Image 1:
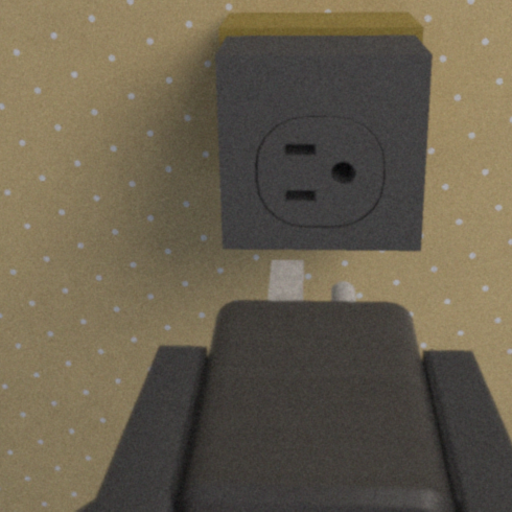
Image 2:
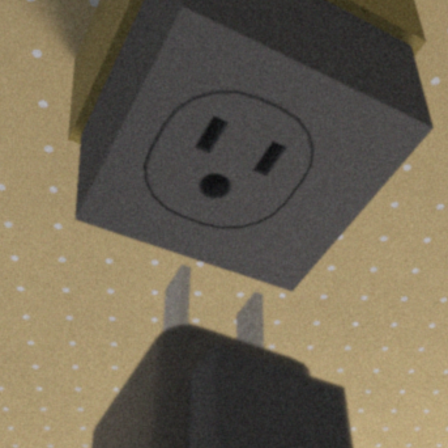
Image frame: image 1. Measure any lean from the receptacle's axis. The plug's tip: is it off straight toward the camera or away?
Toward, by 4°.
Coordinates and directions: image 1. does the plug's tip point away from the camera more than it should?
no
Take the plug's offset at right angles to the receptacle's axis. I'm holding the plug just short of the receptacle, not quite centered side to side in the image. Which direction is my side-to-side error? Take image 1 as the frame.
Leftward.
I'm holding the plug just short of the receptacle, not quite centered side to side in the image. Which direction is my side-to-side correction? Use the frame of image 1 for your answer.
Rightward.
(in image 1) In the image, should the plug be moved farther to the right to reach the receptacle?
Yes
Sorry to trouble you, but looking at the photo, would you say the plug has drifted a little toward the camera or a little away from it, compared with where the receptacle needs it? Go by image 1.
away
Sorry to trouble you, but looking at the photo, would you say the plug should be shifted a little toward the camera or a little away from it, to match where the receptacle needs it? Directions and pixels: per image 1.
toward
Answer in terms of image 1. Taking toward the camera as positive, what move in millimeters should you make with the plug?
8.3 mm
